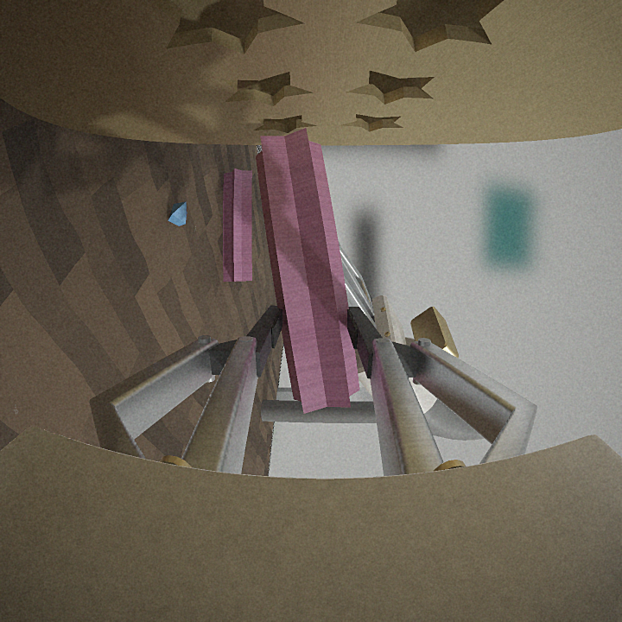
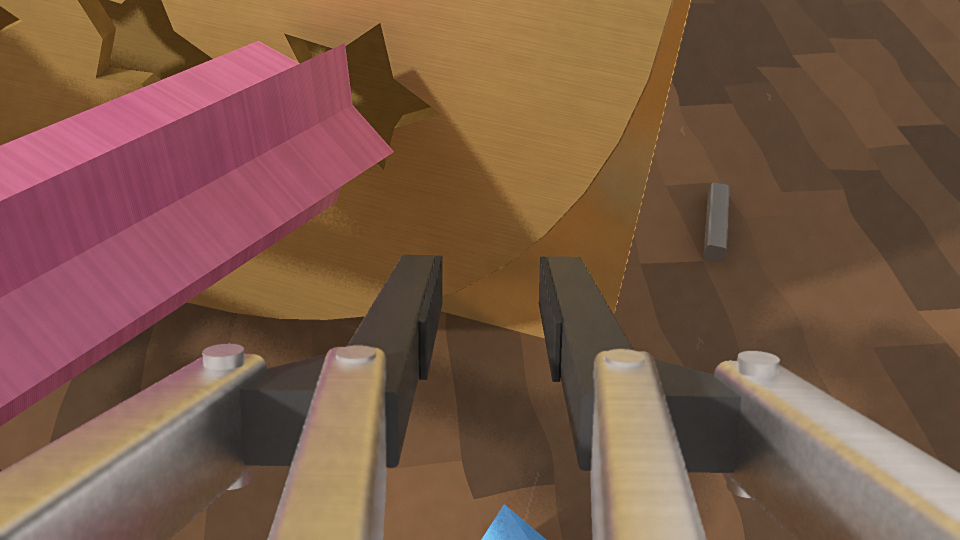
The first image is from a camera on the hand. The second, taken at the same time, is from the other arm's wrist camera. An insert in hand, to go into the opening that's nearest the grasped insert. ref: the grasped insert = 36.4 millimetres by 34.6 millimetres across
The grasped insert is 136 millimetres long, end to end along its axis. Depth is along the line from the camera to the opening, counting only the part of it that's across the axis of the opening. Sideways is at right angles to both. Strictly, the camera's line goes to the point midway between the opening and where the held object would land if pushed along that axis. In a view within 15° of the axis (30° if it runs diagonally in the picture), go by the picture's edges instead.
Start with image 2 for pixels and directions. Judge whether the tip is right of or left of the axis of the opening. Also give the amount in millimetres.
left, 4 mm
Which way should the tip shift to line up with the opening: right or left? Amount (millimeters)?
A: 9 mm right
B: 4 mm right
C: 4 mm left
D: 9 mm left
B
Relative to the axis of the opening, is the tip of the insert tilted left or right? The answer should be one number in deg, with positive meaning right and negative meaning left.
16
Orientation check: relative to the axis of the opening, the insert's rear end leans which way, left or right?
left
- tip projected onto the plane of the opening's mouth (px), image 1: [286, 123]
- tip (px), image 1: [286, 145]
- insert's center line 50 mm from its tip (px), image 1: [300, 233]
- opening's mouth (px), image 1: [283, 124]
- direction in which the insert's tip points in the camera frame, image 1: [-0.16, -0.99, -0.07]
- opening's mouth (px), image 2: [356, 95]
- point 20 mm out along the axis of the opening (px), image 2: [317, 147]
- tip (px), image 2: [317, 117]
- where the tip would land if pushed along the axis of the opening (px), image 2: [342, 85]
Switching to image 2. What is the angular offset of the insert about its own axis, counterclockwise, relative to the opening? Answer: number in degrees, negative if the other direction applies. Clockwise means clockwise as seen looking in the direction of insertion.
-2
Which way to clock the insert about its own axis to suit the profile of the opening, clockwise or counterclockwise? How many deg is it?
counterclockwise, 2 degrees
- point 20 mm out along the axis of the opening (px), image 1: [284, 158]
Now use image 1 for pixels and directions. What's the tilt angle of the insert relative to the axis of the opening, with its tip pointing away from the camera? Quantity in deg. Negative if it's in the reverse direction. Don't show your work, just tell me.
15
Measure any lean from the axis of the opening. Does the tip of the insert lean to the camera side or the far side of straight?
It leans to the far side, by 15°.
